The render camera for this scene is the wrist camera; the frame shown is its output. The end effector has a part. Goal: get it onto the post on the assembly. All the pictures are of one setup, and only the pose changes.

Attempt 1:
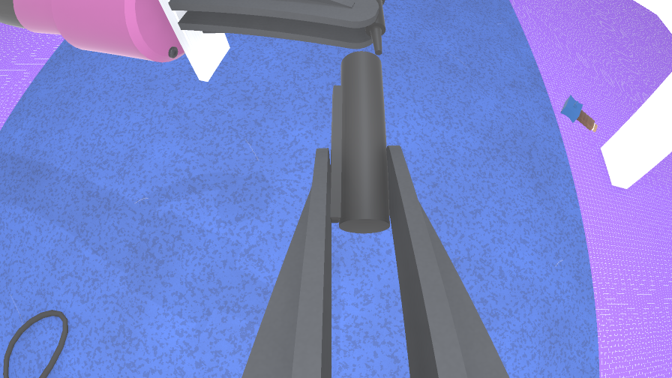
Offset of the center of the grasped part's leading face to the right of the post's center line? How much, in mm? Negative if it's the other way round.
-5.7
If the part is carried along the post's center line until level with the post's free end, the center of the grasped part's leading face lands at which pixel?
(360, 54)
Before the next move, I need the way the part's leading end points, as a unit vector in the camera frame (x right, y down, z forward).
[0.02, -0.92, 0.38]
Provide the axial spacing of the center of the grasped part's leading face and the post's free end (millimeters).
4.3 mm

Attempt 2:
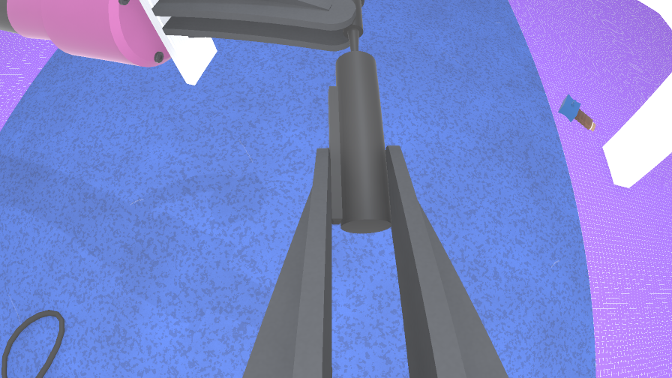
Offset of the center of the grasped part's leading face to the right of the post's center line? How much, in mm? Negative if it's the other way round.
0.0
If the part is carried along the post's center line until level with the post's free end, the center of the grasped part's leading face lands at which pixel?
(354, 54)
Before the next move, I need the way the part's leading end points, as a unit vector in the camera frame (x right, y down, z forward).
[-0.03, -0.93, 0.38]
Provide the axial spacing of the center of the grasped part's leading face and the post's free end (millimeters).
3.8 mm

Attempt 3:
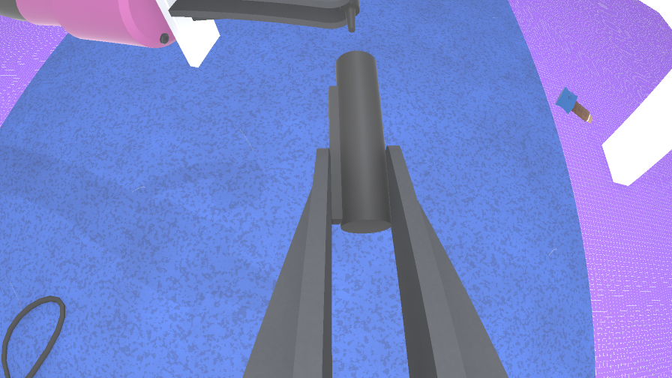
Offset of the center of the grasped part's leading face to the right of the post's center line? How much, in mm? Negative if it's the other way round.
0.5
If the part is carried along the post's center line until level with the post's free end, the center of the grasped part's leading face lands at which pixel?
(353, 29)
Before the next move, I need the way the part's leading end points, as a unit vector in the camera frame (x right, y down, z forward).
[-0.02, -0.93, 0.37]
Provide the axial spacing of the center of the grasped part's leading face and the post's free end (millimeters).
15.2 mm

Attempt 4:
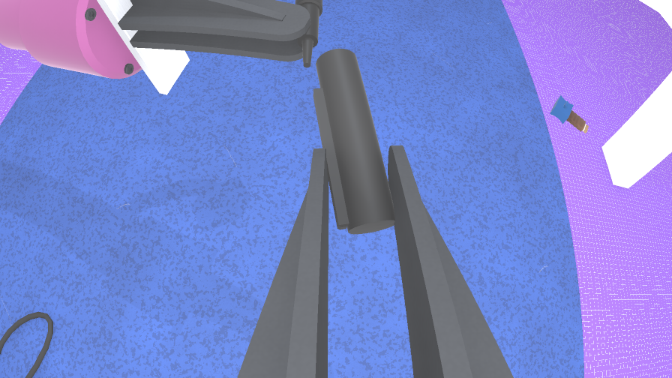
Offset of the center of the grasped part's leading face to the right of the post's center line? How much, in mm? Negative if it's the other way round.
8.8
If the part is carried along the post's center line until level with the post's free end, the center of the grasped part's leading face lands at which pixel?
(335, 58)
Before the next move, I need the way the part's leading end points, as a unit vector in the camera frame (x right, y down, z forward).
[-0.18, -0.93, 0.31]
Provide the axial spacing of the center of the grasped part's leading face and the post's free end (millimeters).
1.1 mm

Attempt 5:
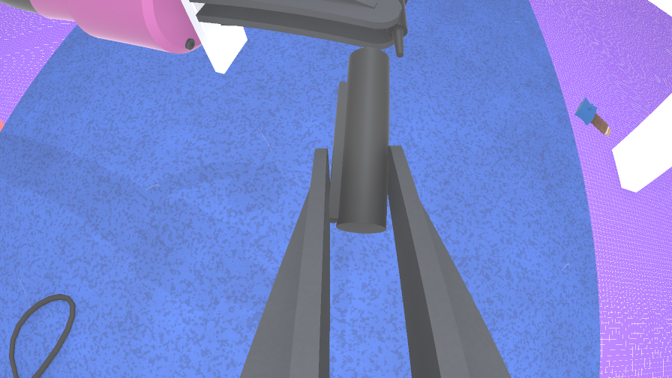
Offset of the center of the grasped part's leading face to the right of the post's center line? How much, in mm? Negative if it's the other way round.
-9.4
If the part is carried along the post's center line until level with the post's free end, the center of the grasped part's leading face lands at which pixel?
(369, 52)
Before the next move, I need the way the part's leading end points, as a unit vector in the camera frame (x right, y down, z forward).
[0.08, -0.95, 0.31]
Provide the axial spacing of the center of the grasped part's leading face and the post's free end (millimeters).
3.0 mm

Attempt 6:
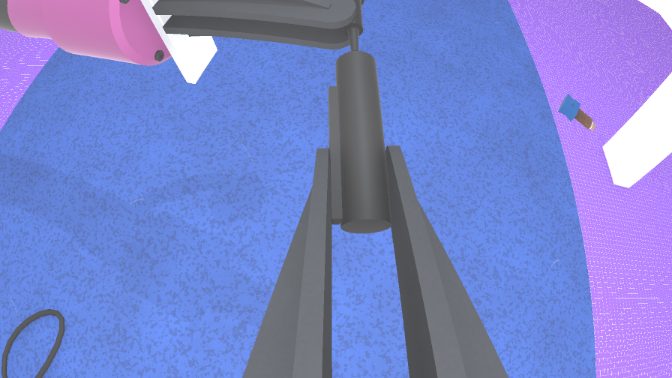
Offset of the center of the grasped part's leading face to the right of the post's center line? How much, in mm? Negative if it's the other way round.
0.0
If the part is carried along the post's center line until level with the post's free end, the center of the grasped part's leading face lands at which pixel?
(354, 53)
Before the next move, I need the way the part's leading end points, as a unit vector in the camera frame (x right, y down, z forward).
[-0.03, -0.93, 0.38]
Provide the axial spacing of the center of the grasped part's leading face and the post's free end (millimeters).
4.6 mm

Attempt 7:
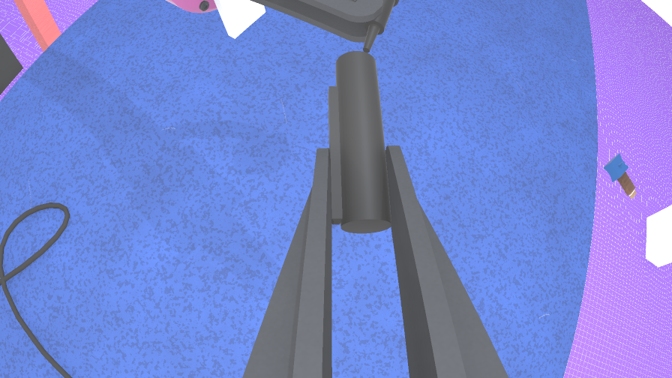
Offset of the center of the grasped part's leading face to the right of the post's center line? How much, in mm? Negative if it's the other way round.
-1.6
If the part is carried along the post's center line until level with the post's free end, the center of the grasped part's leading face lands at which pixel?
(361, 49)
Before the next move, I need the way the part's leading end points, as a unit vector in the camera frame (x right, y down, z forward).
[-0.03, -0.93, 0.38]
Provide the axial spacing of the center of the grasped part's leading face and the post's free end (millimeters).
6.3 mm

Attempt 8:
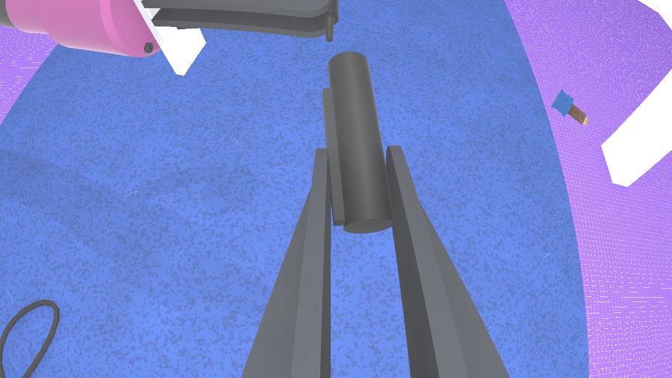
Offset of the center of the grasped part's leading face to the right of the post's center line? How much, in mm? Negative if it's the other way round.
5.4
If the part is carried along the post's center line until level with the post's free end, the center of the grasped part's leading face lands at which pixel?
(346, 38)
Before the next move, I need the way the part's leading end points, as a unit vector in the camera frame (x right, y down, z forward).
[-0.09, -0.92, 0.38]
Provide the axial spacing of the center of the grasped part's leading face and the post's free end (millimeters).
11.7 mm
